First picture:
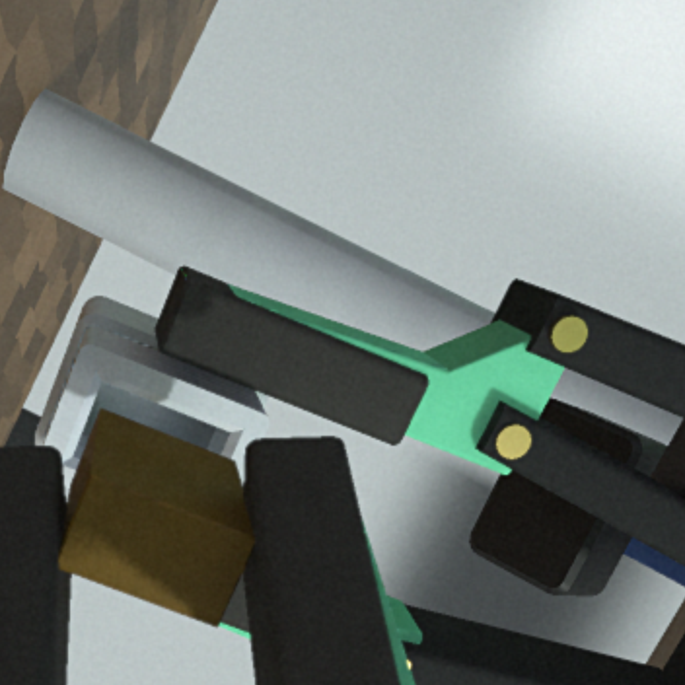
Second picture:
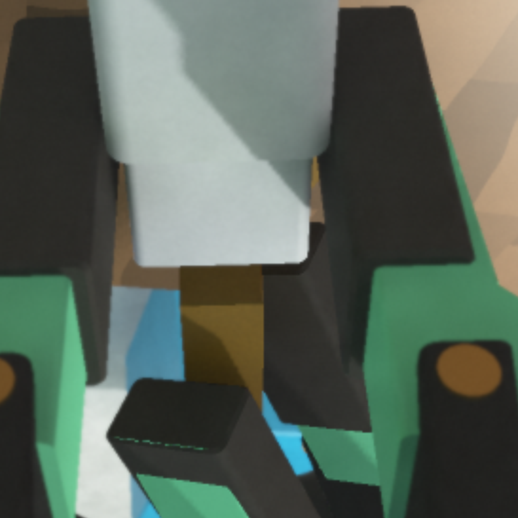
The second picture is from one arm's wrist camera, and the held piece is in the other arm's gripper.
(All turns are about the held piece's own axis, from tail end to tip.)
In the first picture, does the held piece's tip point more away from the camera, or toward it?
Away

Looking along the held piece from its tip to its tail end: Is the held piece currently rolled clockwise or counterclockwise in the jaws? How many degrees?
24° counterclockwise

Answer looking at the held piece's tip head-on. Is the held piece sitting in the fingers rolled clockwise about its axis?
No

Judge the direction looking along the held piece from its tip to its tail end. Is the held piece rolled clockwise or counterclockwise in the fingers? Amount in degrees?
24° counterclockwise
